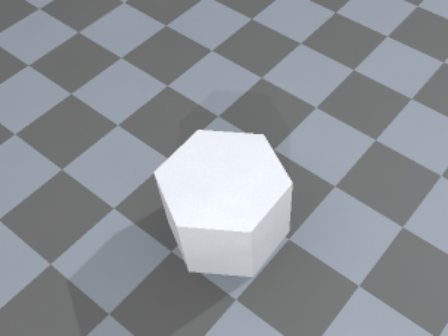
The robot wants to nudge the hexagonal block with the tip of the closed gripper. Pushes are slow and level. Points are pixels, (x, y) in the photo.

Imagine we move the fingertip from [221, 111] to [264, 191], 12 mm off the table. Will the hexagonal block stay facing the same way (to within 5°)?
No.

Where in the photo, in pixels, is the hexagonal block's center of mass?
[225, 203]
